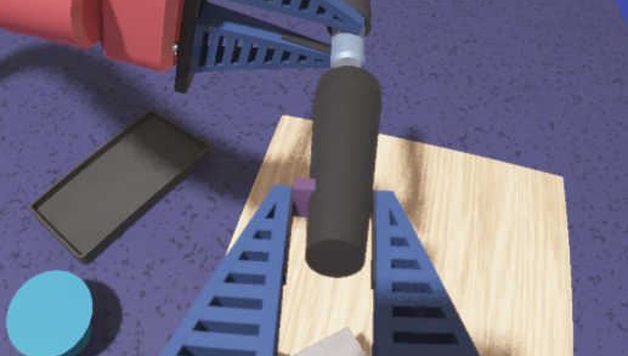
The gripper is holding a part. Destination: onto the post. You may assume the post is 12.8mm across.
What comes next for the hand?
Tilt the part's tail end 14° farther from the camera, pivoting on its leading end. Move the part 1 mm left and 2 mm farther from the camera. Then push it straight on.

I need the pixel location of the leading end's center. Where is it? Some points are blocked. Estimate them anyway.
(348, 93)

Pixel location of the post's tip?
(347, 67)

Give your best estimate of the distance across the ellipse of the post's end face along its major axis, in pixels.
27 px

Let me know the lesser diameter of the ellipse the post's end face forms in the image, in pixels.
19 px

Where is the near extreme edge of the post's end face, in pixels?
(347, 57)

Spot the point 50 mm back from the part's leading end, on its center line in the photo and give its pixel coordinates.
(340, 193)

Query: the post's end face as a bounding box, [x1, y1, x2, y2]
[334, 57, 360, 76]

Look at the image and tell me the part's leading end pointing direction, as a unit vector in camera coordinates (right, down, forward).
[0.07, -0.73, 0.67]

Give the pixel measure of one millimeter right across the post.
2.7

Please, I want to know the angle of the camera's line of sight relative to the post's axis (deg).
43°

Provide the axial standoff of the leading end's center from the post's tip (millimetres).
16 mm

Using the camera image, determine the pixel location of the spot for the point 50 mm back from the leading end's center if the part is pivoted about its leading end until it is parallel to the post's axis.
(344, 219)

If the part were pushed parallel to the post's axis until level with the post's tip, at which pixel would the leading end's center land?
(349, 62)
